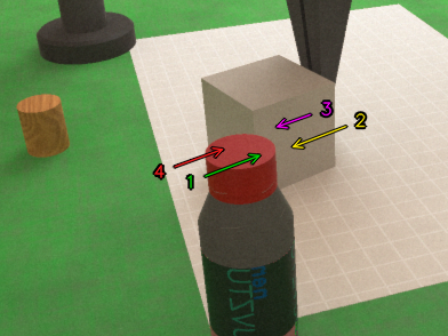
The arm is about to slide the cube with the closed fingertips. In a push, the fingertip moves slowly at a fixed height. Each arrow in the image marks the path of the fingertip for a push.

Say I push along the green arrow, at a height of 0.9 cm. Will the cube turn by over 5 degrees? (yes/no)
no
